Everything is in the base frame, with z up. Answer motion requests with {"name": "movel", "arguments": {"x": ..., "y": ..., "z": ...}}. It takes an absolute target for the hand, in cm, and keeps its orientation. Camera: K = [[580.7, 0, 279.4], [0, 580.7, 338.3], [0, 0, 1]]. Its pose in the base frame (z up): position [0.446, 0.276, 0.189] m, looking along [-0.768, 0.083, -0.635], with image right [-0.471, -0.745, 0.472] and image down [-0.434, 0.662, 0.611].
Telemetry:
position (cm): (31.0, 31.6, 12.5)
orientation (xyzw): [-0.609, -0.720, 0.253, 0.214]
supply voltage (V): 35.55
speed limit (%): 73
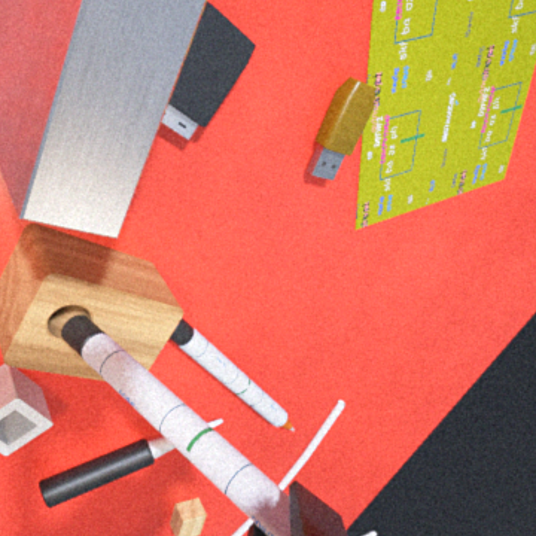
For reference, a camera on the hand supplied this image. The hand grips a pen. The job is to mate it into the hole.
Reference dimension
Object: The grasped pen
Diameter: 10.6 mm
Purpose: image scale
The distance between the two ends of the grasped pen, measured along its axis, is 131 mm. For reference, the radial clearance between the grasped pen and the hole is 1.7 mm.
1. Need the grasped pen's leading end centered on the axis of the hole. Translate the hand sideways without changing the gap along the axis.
{"name": "movel", "arguments": {"x": 31.1, "y": 31.6, "z": 12.5}}
